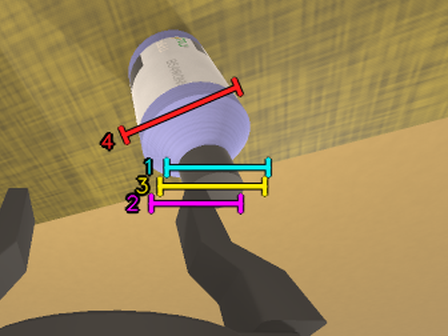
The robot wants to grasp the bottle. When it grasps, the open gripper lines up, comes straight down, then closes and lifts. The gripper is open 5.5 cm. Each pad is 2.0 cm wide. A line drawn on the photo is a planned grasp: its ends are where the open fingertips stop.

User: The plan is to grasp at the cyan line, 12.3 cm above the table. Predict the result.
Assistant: It's held firmly, and lifts cleanly.
